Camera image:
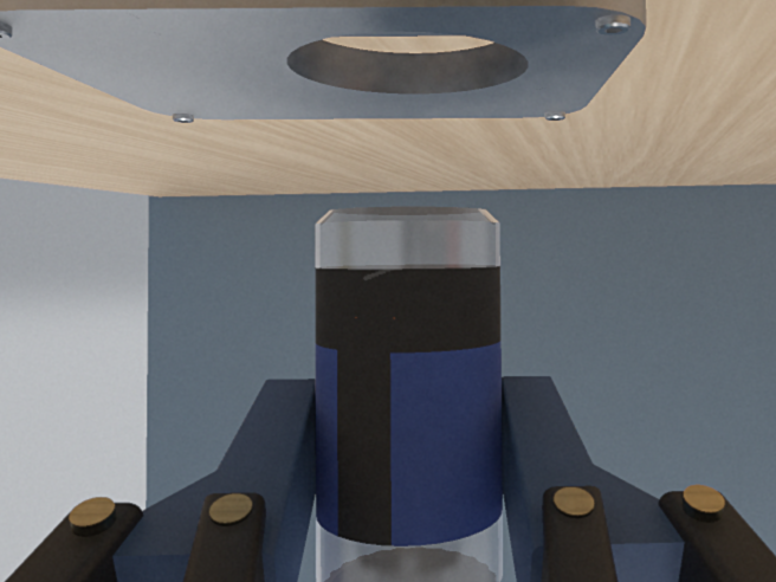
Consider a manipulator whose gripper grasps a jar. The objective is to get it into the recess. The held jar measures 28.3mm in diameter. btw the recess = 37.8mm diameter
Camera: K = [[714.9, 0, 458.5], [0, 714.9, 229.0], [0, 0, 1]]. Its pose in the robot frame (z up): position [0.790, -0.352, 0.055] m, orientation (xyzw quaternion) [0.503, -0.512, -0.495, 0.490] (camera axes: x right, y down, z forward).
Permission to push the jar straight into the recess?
Yes. It's lined up and straight, so push it straight in.
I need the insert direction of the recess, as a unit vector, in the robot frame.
[0.00, 0.00, -1.00]
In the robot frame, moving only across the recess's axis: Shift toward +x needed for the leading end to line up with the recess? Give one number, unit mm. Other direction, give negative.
-1.4
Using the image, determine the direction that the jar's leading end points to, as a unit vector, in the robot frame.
[0.00, 0.00, -1.00]
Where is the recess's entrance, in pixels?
[408, 67]
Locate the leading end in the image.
[408, 211]
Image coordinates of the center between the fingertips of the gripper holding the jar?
[410, 420]
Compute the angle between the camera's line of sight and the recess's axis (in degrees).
75.6
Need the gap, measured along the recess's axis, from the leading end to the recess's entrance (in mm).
22.8
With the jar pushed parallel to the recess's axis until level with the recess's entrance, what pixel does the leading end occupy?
[408, 65]
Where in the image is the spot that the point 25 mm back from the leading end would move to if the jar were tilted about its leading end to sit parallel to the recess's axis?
[408, 373]
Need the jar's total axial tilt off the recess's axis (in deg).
0.2
